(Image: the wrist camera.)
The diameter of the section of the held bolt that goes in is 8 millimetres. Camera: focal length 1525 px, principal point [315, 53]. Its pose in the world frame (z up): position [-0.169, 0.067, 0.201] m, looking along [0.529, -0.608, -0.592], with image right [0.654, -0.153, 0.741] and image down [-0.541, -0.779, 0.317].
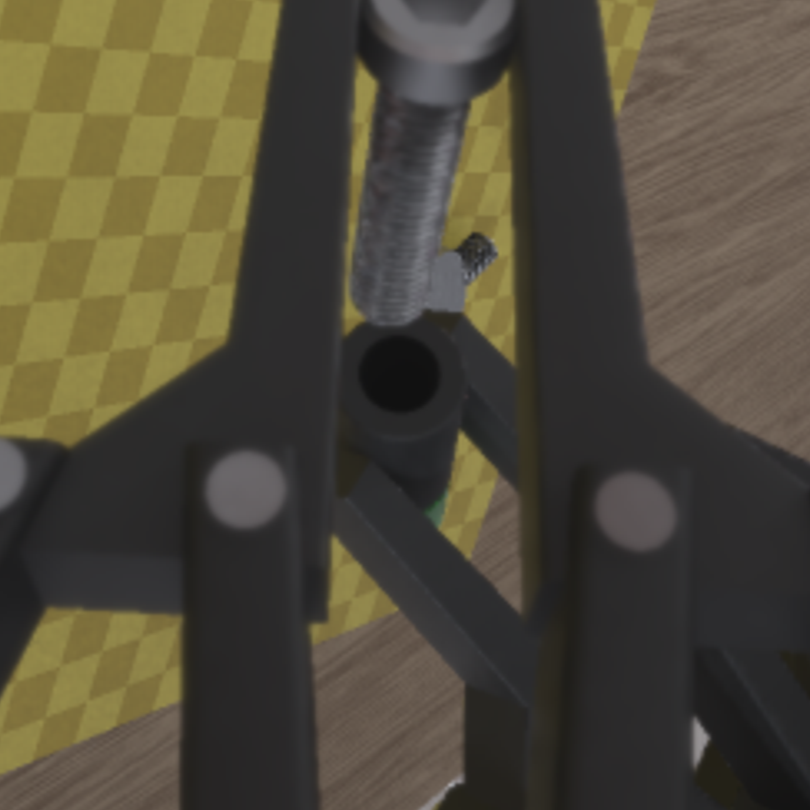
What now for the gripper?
Swing the held bolt's tail end 4° to the left and 7° nearer to the camera, pivoting on its tip. Move the held bolt 2 mm to the right and 1 mm nearer to the camera. Then guide it straight in.

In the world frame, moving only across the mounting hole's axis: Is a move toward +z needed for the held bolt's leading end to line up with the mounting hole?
yes

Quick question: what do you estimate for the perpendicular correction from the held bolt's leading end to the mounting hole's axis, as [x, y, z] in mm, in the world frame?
[0.2, -0.6, 1.9]

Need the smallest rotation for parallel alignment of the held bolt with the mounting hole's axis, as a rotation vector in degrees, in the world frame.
[1, -2, 8]

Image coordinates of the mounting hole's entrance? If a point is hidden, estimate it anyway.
[399, 373]

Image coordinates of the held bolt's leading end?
[387, 292]

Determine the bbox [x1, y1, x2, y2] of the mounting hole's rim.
[358, 335, 440, 413]

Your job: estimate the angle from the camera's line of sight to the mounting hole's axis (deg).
22

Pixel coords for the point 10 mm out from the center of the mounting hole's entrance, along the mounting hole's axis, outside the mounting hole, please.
[402, 335]

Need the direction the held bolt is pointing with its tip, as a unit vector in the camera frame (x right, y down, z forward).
[-0.06, 0.65, 0.75]

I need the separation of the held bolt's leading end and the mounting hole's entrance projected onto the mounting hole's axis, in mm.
17

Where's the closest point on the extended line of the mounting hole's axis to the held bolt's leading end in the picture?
[405, 304]

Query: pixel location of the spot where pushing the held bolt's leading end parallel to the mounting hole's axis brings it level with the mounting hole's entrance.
[383, 363]
